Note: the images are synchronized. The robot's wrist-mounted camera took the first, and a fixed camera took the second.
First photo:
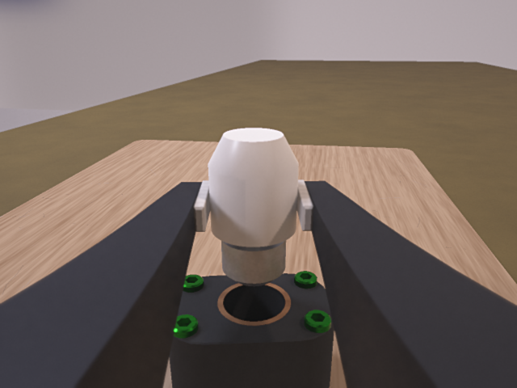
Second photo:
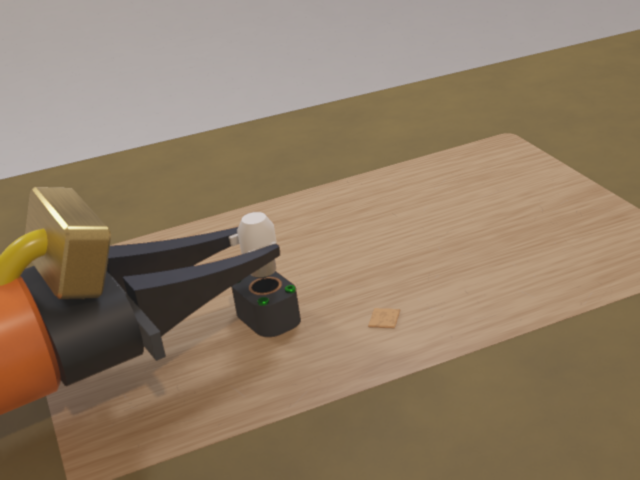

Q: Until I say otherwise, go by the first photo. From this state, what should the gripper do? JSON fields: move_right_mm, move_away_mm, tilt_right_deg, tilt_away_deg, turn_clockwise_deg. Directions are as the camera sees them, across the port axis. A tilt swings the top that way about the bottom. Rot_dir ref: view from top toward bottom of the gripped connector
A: {"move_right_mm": 0.1, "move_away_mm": -0.1, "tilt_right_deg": 0, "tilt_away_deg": 0, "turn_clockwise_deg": 0}

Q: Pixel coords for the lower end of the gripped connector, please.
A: (253, 273)

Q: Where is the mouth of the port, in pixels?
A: (254, 301)

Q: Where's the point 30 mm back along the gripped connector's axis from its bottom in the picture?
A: (253, 166)

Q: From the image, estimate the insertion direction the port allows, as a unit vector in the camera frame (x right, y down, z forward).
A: [0.00, 0.93, 0.36]

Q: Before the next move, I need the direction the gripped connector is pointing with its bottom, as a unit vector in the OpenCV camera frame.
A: [0.00, 0.93, 0.36]

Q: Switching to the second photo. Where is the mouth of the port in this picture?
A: (265, 285)

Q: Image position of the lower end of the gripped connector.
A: (263, 273)

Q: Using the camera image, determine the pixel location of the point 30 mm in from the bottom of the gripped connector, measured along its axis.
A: (255, 229)

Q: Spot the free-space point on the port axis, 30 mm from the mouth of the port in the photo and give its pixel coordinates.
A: (257, 242)

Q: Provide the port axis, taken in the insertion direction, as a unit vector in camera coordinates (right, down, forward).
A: [0.11, 0.87, 0.48]

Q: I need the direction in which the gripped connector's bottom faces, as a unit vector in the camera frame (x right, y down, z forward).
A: [0.11, 0.87, 0.49]

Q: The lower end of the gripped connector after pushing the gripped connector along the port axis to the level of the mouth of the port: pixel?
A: (265, 285)

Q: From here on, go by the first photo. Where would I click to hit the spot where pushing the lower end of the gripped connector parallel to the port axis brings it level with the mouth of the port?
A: (254, 301)
